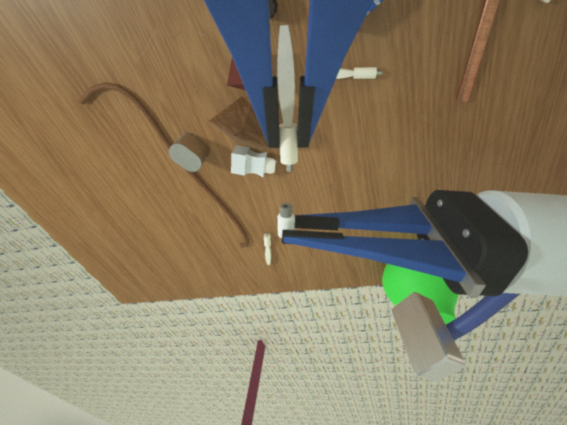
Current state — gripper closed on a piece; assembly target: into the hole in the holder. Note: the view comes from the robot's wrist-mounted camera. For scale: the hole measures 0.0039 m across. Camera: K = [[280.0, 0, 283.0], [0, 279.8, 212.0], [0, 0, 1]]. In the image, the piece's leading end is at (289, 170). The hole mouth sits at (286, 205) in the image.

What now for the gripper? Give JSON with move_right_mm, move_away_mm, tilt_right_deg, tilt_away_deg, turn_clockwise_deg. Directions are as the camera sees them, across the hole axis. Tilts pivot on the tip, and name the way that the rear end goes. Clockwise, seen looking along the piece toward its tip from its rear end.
{"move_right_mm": -2.2, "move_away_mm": 1.6, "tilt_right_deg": 2, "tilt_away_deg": 0, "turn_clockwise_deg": 0}

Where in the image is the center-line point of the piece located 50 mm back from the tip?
(286, 75)

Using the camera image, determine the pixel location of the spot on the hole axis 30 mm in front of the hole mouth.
(285, 162)

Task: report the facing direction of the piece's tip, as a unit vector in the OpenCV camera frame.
[0.05, 0.83, 0.56]

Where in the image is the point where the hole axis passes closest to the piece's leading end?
(285, 169)

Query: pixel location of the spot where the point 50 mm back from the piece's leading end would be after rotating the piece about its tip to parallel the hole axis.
(289, 75)

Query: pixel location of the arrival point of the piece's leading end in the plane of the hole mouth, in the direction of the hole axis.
(289, 207)
